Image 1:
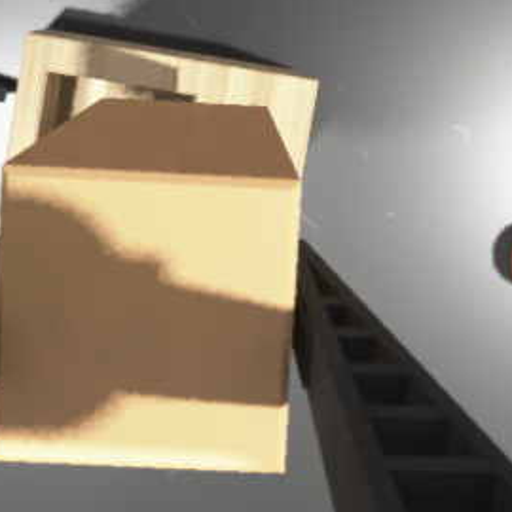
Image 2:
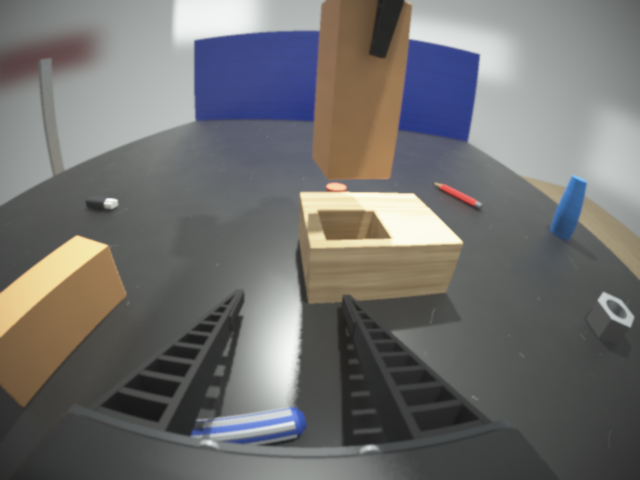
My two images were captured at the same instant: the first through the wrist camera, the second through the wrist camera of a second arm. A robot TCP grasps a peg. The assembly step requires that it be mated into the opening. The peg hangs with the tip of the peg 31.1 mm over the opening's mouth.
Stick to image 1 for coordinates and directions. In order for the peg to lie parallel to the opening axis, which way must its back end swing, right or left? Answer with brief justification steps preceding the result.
Tip at (180, 182)
50 mm back along its center line: (169, 226)
If it were straight, that would be at (183, 228)
The difference has a component of 14.7 px left
At about 5.01 px/mm, that's 14.7 / 5.01 = 2.9 mm
Its back end leans asin(2.9 / 50) = 3° that way, so its tip points right
Final answer: Right

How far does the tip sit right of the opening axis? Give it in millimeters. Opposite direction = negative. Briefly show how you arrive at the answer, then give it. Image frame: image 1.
Tip at (180, 182), opening at (109, 156)
Gap along the axis ≈ 31.1 mm
Pushed straight in, it lands at (179, 162)
Its miss has a component of 69.8 px right
Scale that way ≈ 3.55 px/mm
Offset = 69.8 / 3.55 = 19.7 mm
Final answer: +19.7

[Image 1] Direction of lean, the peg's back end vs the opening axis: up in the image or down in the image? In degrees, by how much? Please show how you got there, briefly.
Tip at (180, 182)
50 mm back along its center line: (169, 226)
If it were straight, that would be at (183, 228)
The difference has a component of 2.3 px up in the image
At about 4.94 px/mm, that's 2.3 / 4.94 = 0.5 mm
Its back end leans asin(0.5 / 50) = 1° that way, so its tip points down in the image
Final answer: Up, 1°

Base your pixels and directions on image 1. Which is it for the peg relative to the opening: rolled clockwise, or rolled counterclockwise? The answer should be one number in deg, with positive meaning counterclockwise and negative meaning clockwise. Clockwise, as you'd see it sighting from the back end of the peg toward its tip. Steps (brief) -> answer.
Across its tip, its midline runs from (103, 178) to (257, 186)
Matched to the opening, that would run from (104, 170) to (256, 195)
So it's rolled about 6° counterclockwise
Final answer: +6

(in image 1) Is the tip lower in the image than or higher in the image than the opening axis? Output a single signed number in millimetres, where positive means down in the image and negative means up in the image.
+2.1

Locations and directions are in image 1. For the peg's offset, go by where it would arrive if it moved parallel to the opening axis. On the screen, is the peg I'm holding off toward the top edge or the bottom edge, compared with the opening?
bottom

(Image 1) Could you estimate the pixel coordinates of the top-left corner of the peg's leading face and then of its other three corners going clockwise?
(107, 101), (262, 110), (253, 262), (99, 255)

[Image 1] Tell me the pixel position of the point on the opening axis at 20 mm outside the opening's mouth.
(104, 168)

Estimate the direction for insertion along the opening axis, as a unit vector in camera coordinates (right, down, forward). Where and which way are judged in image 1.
[-0.08, -0.05, 1.00]

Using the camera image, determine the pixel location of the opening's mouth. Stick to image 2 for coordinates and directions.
(352, 222)

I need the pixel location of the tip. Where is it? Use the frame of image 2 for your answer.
(348, 168)

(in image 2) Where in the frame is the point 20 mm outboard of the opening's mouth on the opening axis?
(356, 194)

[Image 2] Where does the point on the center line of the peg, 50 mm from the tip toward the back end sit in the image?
(356, 94)

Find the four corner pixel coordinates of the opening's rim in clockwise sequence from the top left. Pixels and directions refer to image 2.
(317, 209), (373, 209), (393, 238), (326, 239)

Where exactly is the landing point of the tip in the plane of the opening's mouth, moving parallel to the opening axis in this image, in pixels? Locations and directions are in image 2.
(344, 210)
